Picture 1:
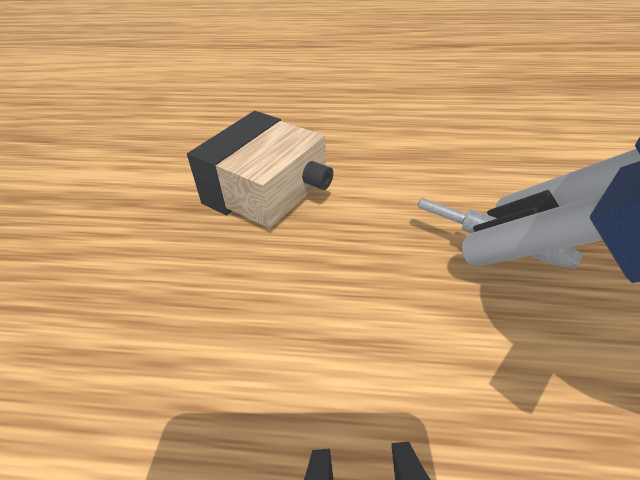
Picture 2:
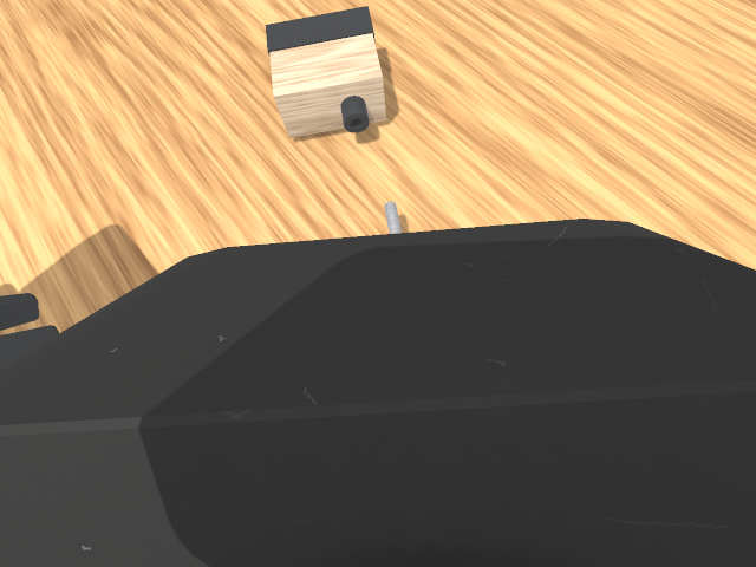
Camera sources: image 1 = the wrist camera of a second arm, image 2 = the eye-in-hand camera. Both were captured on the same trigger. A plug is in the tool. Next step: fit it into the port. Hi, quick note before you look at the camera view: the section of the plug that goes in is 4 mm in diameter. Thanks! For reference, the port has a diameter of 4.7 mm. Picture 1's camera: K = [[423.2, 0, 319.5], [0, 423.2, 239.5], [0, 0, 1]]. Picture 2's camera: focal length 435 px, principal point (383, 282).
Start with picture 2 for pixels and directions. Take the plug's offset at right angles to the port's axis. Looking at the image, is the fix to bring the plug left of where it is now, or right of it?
The fix is to bring it left.

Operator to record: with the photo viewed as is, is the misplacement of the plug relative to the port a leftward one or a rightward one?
Rightward
